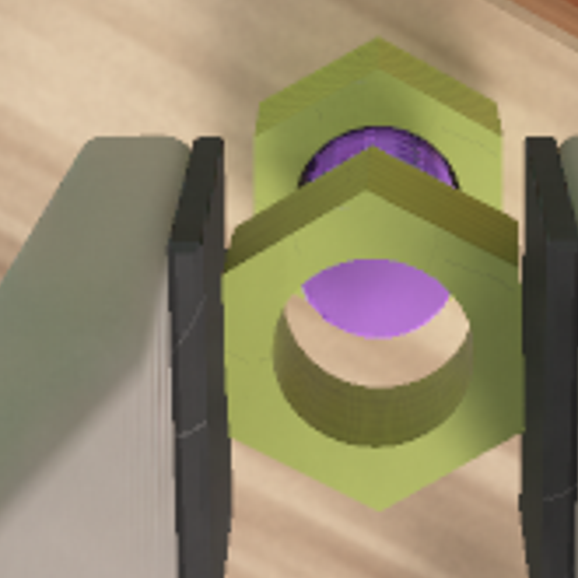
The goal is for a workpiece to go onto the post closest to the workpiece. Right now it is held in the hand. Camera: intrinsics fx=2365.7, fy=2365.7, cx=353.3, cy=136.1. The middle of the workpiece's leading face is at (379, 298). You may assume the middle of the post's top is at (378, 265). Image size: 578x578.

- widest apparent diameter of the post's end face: 159 px
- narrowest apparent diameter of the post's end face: 149 px
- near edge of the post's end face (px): (378, 189)
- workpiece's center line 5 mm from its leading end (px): (375, 330)
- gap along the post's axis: 7 mm
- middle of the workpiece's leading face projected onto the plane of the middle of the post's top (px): (378, 254)
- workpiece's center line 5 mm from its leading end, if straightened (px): (379, 330)
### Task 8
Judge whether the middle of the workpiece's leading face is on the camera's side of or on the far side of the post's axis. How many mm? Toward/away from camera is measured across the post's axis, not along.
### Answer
1 mm to the camera's side
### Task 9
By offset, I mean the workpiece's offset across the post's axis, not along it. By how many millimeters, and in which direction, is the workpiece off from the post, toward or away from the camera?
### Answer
1 mm toward the camera
